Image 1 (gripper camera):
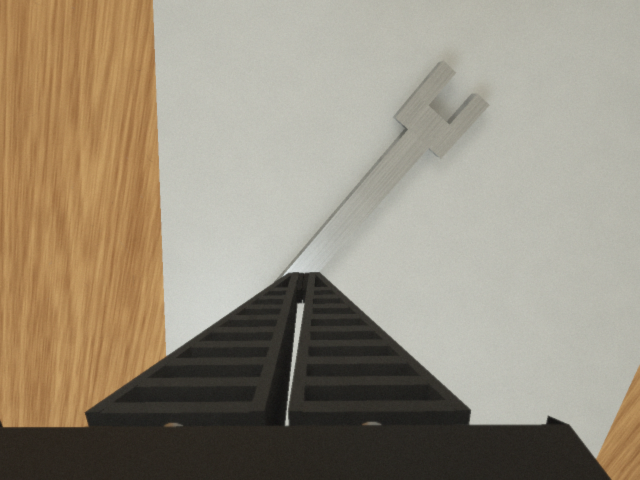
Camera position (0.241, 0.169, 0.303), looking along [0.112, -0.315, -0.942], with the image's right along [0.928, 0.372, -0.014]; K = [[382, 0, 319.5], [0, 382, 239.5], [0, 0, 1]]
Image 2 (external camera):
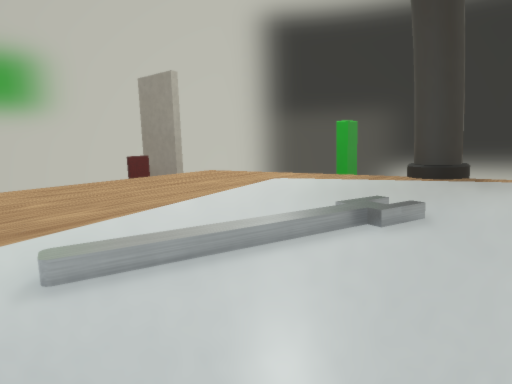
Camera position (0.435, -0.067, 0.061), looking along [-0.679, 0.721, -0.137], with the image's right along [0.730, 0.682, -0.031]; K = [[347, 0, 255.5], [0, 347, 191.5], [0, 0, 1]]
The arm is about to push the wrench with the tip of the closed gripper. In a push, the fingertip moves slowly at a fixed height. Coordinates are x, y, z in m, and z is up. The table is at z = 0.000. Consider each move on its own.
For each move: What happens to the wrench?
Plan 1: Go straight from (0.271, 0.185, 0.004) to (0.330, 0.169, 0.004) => It slides, and turns clockwise by about 20° (seen from above).
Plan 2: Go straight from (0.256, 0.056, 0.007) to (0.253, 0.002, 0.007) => It slides along with almost no turn.
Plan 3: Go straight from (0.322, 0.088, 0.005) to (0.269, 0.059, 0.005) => It slides, and turns clockwise by about 10° (seen from above).
